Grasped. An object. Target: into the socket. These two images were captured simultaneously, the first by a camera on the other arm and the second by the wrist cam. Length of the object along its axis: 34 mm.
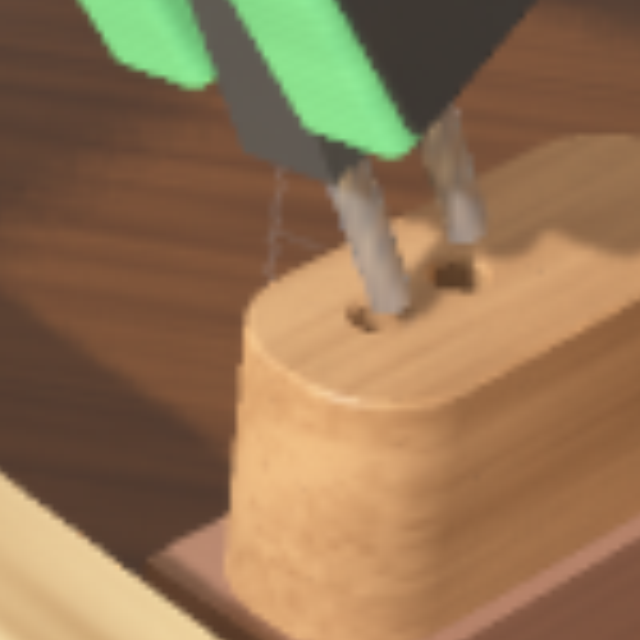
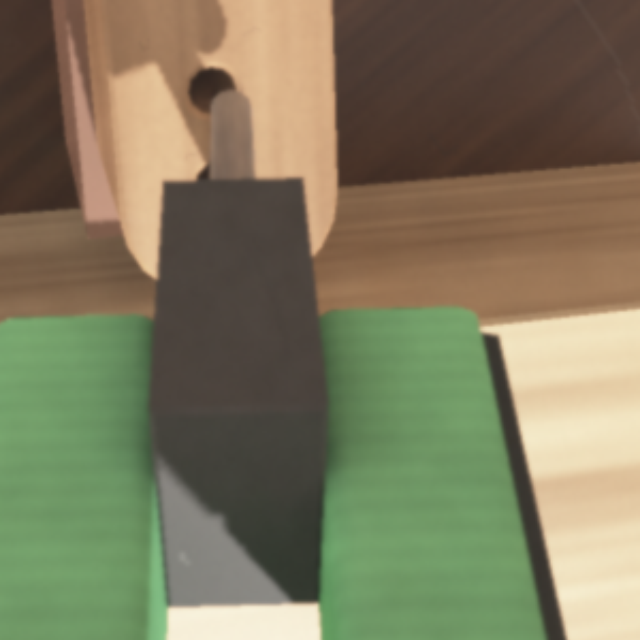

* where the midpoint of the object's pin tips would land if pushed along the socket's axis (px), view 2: (225, 139)
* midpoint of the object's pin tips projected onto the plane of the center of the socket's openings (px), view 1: (426, 299)
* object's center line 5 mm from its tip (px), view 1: (412, 209)
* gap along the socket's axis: 2.9 mm
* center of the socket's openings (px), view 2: (216, 139)
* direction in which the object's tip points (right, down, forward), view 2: [-0.02, -0.57, 0.82]
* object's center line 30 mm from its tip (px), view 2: (239, 453)
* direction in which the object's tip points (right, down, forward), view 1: [0.36, 0.61, 0.71]
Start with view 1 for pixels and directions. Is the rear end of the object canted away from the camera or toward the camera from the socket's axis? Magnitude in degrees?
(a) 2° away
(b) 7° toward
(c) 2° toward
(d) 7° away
b
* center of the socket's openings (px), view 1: (420, 293)
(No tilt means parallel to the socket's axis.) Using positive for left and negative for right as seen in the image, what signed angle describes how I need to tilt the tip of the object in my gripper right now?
20°
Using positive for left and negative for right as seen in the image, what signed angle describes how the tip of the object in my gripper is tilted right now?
-20°
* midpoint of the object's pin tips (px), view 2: (232, 149)
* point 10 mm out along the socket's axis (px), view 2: (242, 176)
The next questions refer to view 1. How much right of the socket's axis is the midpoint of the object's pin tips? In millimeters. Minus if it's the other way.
0.5
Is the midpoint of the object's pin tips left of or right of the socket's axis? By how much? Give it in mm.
right, 0.5 mm
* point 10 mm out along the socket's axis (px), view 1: (435, 171)
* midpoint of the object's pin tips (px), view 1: (430, 264)
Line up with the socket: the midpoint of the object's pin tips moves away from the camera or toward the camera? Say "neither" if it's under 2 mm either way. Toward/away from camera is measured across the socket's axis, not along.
neither
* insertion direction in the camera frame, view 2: [-0.21, -0.27, 0.94]
